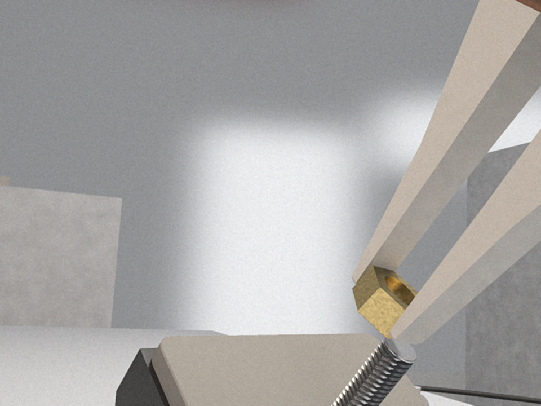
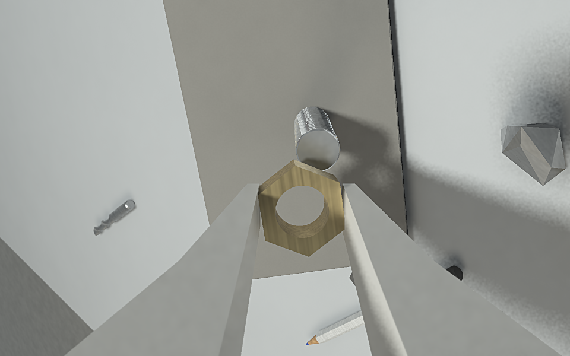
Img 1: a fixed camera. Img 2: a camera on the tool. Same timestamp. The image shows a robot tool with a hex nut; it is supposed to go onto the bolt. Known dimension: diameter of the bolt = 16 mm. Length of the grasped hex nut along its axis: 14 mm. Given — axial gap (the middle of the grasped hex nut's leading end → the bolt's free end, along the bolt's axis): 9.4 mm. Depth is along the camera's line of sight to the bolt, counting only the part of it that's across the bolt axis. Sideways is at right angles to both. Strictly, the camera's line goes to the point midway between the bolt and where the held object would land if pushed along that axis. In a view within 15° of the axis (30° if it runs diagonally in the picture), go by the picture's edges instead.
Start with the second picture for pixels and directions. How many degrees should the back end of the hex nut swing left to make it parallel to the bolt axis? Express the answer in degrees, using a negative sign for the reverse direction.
3
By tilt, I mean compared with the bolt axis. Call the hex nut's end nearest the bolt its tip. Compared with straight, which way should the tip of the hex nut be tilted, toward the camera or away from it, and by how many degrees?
Toward the camera, 6°
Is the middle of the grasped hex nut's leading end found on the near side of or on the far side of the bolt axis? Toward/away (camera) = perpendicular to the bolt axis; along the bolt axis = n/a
Far side
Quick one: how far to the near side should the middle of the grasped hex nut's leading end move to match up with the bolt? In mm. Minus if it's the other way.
14.4
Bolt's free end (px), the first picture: (401, 347)
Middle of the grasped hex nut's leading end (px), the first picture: (379, 314)
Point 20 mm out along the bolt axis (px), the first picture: (429, 311)
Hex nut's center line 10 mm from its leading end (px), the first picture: (395, 297)
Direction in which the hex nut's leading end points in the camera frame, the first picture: [-0.58, 0.74, 0.35]
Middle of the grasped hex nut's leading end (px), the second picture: (299, 201)
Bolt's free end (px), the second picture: (318, 150)
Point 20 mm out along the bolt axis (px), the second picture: (321, 166)
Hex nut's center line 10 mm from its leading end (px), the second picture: (301, 209)
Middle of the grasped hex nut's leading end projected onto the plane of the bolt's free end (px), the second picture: (299, 192)
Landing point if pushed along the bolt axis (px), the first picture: (366, 331)
